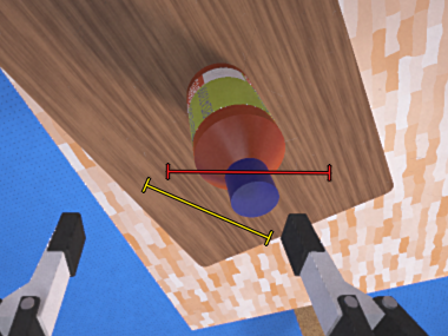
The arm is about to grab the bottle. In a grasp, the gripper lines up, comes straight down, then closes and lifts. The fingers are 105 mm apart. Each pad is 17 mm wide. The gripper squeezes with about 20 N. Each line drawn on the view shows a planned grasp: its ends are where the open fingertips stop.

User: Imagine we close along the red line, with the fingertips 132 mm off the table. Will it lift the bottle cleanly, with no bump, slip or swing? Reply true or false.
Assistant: true
